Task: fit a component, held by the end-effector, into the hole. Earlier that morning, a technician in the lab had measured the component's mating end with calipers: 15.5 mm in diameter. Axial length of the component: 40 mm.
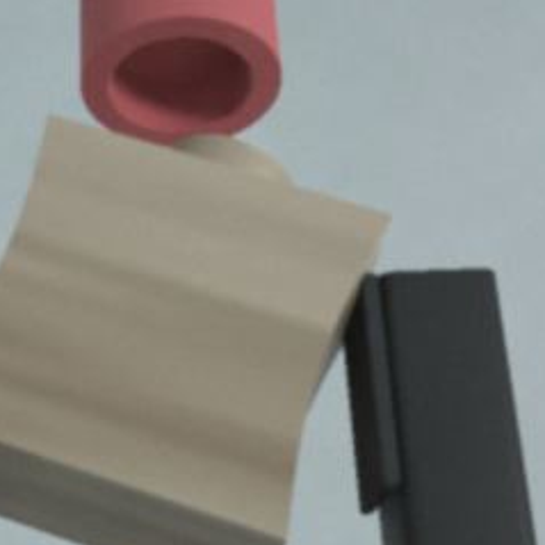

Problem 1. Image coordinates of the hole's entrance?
(181, 87)
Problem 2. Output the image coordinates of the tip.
(230, 182)
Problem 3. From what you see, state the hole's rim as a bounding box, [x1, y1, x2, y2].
[110, 39, 251, 130]
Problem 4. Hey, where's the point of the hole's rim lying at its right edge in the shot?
(251, 81)
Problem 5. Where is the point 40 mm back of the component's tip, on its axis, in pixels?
(95, 512)
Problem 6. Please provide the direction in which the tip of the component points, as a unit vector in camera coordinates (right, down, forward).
[0.34, -0.85, 0.40]
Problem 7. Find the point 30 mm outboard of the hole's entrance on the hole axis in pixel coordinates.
(193, 331)
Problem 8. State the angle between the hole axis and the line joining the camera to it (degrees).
52°
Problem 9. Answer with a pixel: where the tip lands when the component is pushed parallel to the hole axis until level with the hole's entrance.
(223, 93)
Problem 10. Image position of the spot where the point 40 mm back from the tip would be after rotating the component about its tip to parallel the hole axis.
(255, 543)
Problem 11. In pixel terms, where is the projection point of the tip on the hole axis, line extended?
(185, 177)
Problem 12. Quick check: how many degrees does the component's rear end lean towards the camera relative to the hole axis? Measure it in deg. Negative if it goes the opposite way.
+5
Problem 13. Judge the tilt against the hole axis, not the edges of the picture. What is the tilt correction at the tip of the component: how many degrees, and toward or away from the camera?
5° toward the camera
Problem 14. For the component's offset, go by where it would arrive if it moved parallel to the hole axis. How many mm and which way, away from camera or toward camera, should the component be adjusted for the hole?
2 mm toward the camera.
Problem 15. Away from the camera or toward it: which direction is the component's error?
Away from the camera.
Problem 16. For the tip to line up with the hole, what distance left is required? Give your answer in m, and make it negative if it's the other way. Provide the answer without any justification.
+0.005
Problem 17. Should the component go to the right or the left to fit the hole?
It should go to the left.
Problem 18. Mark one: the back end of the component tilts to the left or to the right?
left
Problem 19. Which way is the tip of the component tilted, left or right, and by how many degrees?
Right, 22 degrees
